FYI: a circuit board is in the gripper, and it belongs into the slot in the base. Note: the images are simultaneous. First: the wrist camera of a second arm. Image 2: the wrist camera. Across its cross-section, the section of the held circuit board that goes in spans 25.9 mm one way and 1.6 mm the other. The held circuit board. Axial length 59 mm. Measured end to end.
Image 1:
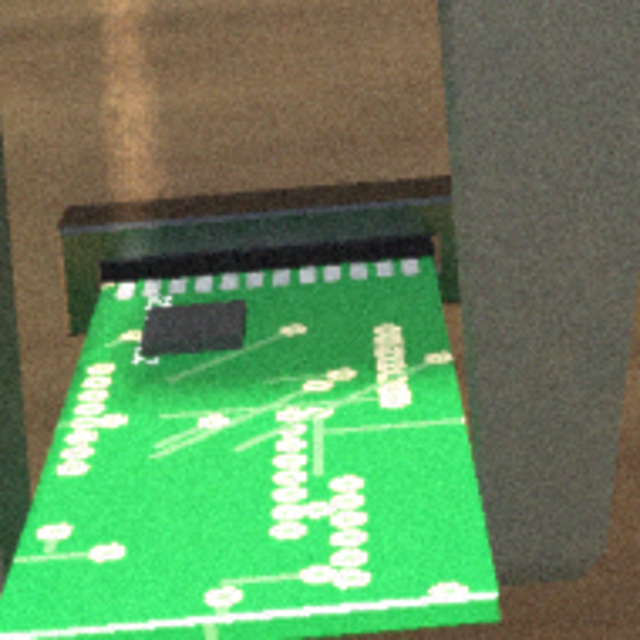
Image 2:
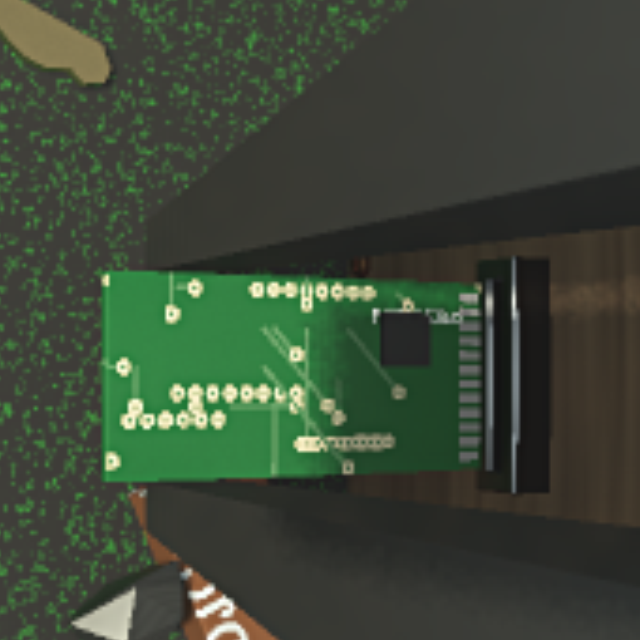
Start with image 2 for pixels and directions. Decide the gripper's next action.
It's lined up and straight, so push it straight in.
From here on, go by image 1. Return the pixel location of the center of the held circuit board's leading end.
(268, 280)
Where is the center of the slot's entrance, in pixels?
(267, 267)
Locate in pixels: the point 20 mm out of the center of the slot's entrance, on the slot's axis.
(262, 351)
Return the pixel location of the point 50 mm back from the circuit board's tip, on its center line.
(250, 557)
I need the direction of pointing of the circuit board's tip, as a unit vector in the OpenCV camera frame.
[-0.03, -0.09, 1.00]
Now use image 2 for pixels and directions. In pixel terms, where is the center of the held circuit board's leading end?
(478, 376)
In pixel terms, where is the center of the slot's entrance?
(495, 375)
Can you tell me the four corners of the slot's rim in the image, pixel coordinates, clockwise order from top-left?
(489, 281), (499, 280), (499, 470), (489, 469)
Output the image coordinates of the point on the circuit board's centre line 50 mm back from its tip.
(166, 376)
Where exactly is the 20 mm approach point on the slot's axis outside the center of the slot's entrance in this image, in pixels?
(383, 375)
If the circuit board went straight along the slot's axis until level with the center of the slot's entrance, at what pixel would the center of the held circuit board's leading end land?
(495, 376)
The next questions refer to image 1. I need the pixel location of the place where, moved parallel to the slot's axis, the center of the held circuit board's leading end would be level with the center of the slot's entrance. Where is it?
(269, 268)
